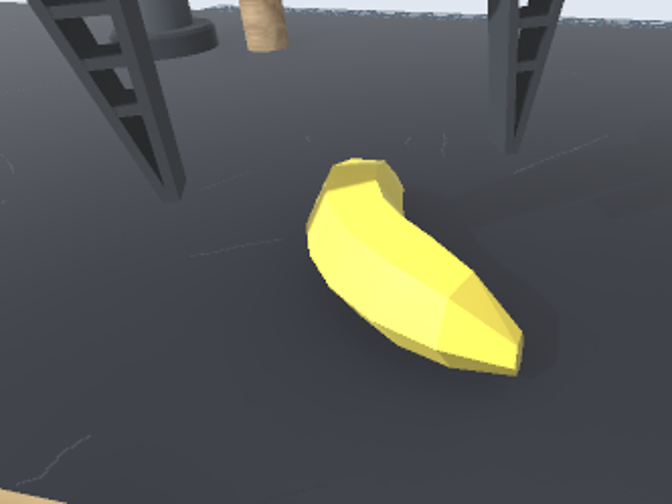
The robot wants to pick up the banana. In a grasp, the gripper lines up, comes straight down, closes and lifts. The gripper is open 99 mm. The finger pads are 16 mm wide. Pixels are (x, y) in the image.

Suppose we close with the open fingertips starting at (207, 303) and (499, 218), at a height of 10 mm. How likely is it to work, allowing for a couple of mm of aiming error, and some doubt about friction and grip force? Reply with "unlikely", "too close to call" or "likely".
likely
